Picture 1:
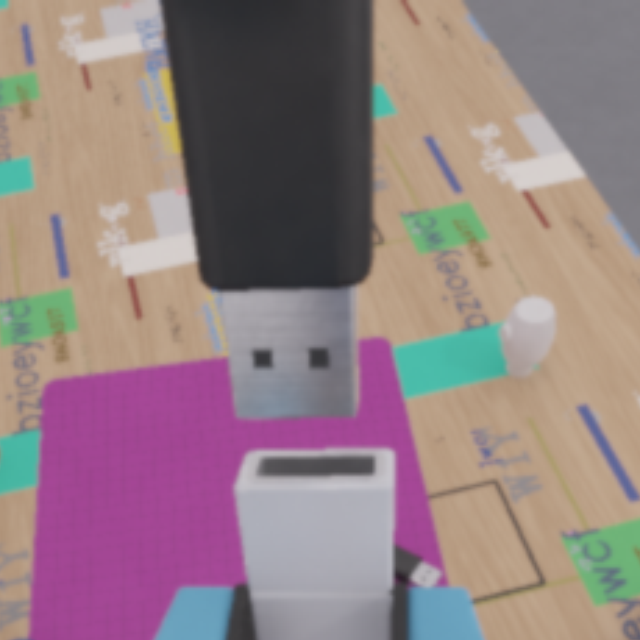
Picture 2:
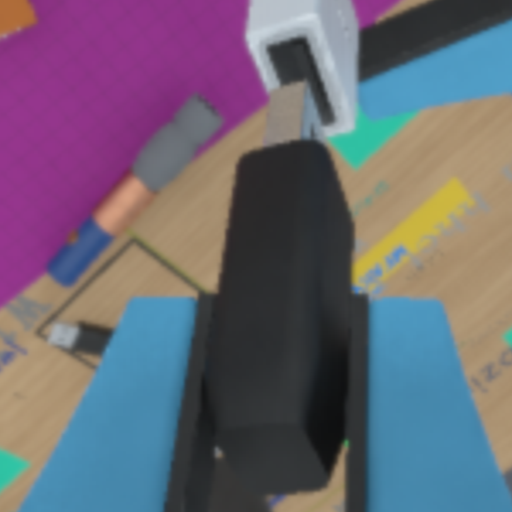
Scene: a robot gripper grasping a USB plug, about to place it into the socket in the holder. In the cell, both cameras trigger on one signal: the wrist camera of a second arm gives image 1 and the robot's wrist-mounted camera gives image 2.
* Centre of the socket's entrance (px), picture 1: [316, 466]
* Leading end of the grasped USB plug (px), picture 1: [298, 410]
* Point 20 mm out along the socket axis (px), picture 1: [303, 250]
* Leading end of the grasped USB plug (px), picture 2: [303, 127]
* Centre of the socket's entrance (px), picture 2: [302, 86]
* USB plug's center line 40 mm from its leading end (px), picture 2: [278, 401]
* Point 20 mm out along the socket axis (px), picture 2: [292, 197]
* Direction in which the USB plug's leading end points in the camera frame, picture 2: [0.08, -0.81, 0.58]
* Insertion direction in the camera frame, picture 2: [0.07, -0.82, 0.57]
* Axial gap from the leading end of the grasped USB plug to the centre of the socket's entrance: 6.0 mm
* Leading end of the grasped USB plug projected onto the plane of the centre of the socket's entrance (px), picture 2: [305, 96]
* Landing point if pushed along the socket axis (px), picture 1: [302, 466]

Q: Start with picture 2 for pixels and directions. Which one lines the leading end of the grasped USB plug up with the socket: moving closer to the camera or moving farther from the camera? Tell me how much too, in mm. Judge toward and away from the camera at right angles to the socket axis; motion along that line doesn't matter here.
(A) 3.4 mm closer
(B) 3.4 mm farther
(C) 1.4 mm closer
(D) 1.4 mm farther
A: C

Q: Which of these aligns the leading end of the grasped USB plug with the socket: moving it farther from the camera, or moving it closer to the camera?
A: Closer

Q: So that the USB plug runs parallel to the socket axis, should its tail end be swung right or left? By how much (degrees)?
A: 0°

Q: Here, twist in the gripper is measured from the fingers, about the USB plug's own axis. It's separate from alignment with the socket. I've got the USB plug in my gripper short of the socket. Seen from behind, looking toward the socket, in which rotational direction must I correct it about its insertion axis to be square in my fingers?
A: Clockwise

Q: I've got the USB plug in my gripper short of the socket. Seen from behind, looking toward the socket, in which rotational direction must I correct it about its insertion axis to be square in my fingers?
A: Clockwise
